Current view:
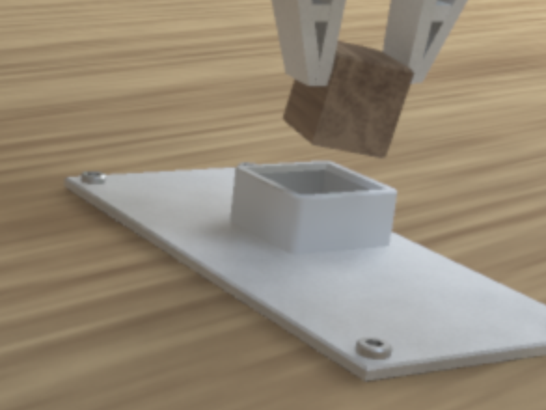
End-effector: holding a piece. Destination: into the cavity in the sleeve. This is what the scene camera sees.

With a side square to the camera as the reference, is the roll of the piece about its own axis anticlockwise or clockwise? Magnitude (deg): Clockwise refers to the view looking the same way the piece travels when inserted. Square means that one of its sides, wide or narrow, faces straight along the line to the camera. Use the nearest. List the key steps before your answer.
Across its leading end, its midline runs from (298, 133) to (365, 146)
Square to the camera, that would run from (296, 128) to (369, 151)
So it's rolled about 27° anticlockwise
Final answer: Anticlockwise, 27 deg
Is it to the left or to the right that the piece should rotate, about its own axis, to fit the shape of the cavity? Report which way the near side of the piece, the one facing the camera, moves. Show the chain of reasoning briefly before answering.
Across its leading end, its midline runs from (298, 133) to (365, 146)
Matched to the cavity, that would run from (302, 135) to (361, 143)
So it's rolled about 12° to the left
Final answer: Right
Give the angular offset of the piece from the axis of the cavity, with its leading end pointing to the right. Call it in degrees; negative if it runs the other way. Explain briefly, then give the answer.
Leading end at (332, 139)
20 mm back along its center line: (360, 54)
If it were straight, that would be at (343, 51)
The difference has a component of 16.7 px to the right
At about 4.63 px/mm, that's 16.7 / 4.63 = 3.6 mm
Its top leans asin(3.6 / 20) = 10° that way, so its leading end points to the left
Final answer: -10
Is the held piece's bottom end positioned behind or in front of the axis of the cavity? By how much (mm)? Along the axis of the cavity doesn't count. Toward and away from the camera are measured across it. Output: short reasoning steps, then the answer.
Leading end at (332, 139), cavity at (315, 178)
Gap along the axis ≈ 10.8 mm
Pushed straight in, it lands at (326, 186)
Its miss has a component of 6.6 px toward the viewer
Scale that way ≈ 1.08 px/mm
Offset = 6.6 / 1.08 = 6.1 mm
Final answer: In front, 6.1 mm
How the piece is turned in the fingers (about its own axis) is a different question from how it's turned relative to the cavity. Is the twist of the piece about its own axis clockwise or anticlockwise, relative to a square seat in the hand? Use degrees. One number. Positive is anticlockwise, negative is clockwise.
-13
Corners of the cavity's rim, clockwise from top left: (252, 168), (325, 164), (379, 187), (303, 193)
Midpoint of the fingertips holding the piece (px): (354, 78)
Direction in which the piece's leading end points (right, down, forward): [-0.25, 0.92, 0.32]
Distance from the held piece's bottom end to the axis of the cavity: 6.7 mm
